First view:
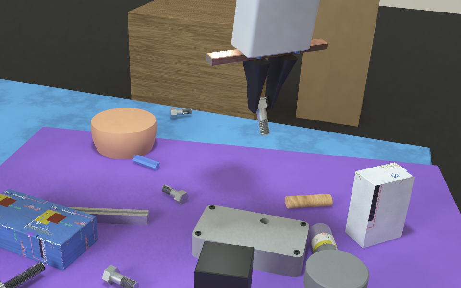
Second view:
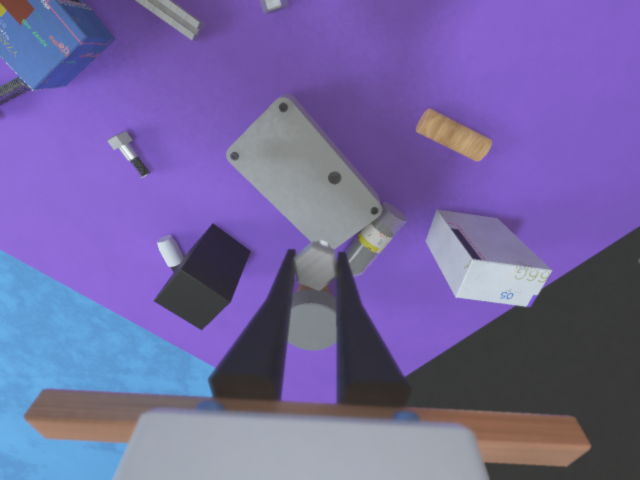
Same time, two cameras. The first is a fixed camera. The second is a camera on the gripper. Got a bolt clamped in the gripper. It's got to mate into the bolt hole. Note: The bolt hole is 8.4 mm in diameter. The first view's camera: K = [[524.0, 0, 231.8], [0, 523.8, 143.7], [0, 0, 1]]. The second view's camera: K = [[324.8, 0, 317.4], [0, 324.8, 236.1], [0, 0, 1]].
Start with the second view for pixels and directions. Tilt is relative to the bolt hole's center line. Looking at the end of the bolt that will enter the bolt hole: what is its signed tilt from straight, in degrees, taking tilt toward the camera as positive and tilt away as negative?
-21°
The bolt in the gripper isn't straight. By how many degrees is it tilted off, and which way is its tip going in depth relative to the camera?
21°, tip away from the camera
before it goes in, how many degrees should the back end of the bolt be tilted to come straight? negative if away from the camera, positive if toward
-21°
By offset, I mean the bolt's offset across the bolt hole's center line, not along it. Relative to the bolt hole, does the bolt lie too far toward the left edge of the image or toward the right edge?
It lies too far toward the left edge.
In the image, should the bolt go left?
No
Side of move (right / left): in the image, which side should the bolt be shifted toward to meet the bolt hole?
Right
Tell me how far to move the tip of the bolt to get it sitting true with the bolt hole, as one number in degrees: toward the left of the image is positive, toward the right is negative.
2°
